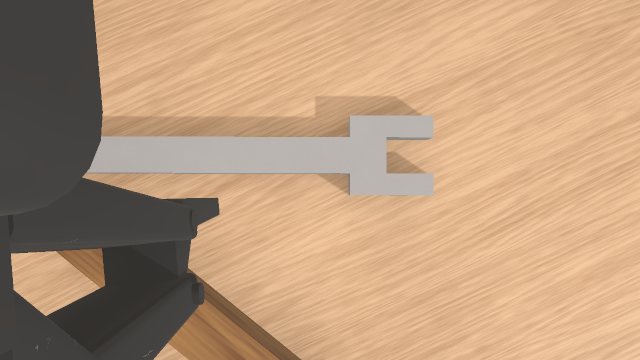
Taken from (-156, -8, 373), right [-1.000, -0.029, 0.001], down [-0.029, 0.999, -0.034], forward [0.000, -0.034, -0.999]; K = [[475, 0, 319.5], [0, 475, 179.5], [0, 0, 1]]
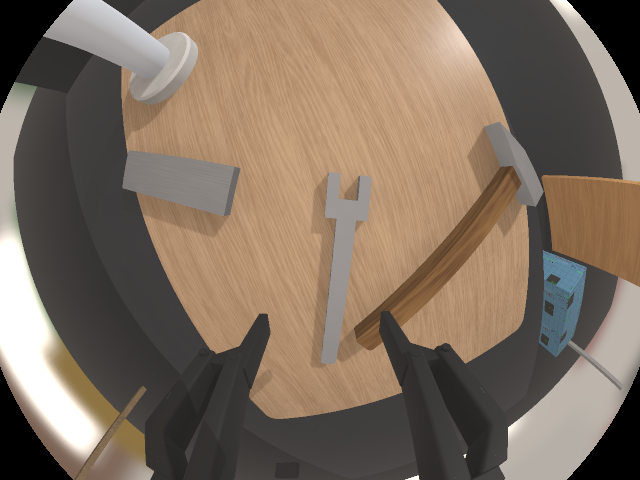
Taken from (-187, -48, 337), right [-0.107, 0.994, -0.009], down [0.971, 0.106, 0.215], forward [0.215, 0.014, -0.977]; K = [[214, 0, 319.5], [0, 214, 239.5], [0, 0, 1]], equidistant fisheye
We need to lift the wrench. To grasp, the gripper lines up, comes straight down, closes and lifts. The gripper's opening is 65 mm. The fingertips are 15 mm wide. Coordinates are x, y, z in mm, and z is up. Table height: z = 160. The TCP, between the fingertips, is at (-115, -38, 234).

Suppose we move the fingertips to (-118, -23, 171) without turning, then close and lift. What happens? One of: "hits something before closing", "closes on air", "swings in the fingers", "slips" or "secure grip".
closes on air

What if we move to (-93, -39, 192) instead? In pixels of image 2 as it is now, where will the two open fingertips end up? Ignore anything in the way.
(279, 316) and (360, 314)

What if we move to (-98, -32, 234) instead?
(279, 346) and (383, 343)

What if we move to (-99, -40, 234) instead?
(267, 343) and (372, 341)

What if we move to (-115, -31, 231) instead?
(282, 322) and (390, 318)
